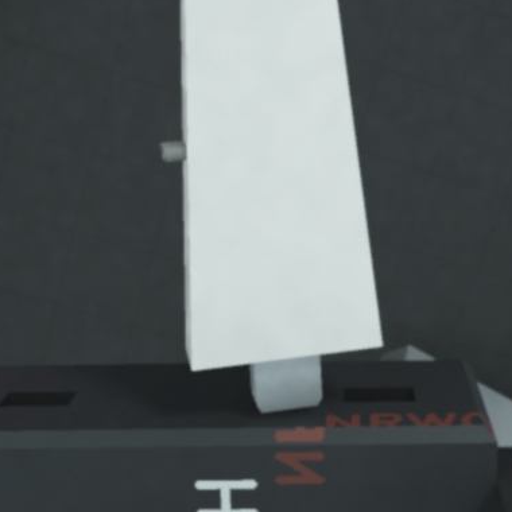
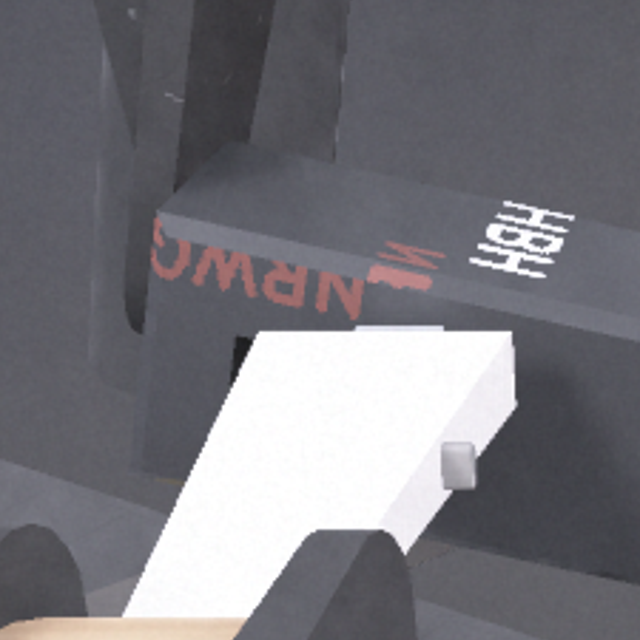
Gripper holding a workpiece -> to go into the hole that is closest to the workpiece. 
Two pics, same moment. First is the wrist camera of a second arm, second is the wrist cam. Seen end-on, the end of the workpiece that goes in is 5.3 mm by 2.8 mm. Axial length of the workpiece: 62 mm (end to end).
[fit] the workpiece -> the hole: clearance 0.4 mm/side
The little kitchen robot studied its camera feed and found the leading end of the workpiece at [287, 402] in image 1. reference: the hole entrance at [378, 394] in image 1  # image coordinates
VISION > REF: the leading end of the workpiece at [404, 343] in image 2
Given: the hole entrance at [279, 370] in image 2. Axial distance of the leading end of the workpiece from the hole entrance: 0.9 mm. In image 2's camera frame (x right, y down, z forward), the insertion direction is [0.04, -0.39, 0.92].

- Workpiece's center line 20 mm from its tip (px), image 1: [269, 161]
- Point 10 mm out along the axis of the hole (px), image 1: [378, 281]
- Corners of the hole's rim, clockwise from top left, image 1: [343, 388], [413, 387], [415, 401], [343, 402]
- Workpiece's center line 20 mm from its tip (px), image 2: [334, 456]
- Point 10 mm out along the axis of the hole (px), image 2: [232, 435]
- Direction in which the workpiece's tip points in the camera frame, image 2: [-0.01, -0.32, 0.95]
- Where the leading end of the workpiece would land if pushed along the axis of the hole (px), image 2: [407, 338]
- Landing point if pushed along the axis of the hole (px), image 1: [287, 412]
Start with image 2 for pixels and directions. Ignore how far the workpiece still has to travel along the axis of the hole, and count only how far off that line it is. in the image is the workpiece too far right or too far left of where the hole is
too far right
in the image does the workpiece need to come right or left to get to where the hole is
left
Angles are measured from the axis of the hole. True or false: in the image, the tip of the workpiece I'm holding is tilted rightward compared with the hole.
False
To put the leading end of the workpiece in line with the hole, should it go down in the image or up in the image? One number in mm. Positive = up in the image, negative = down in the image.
-2.3
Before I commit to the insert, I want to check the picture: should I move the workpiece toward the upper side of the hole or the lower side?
Move it toward the lower side in the picture.
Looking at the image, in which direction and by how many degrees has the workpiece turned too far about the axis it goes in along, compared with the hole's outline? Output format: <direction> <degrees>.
counterclockwise 13
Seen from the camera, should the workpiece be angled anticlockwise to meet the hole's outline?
No
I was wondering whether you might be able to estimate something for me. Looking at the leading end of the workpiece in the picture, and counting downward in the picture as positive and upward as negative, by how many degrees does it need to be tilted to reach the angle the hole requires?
-4°
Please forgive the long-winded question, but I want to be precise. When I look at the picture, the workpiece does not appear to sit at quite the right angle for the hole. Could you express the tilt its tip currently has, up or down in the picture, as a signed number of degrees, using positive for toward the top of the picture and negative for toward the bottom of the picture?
-4°
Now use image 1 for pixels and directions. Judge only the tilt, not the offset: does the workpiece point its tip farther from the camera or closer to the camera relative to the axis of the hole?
Farther
